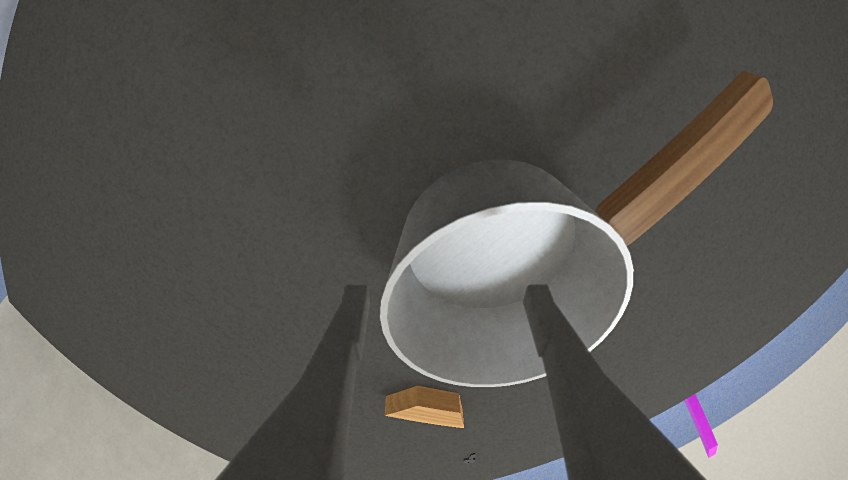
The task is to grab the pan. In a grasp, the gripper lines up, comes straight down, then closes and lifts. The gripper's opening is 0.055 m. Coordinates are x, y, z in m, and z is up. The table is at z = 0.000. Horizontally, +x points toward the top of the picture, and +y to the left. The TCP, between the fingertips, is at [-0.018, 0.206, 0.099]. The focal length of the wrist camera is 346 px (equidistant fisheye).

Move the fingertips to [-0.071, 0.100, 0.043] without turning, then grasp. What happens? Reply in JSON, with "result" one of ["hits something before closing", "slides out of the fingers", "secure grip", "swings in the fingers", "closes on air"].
{"result": "secure grip"}

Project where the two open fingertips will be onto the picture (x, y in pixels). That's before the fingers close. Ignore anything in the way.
[567, 289] and [639, 285]

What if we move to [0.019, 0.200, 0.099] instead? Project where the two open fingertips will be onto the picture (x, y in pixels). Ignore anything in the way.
[379, 198] and [564, 201]

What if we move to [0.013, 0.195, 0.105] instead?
[396, 230] and [582, 232]

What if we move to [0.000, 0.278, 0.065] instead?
[218, 205] and [333, 202]

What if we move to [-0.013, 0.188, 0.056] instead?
[419, 218] and [541, 220]

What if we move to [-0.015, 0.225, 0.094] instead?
[319, 277] and [473, 279]

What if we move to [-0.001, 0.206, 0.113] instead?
[357, 286] and [545, 285]

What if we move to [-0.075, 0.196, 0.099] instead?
[404, 381] and [520, 378]

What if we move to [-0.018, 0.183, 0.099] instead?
[436, 294] and [582, 291]
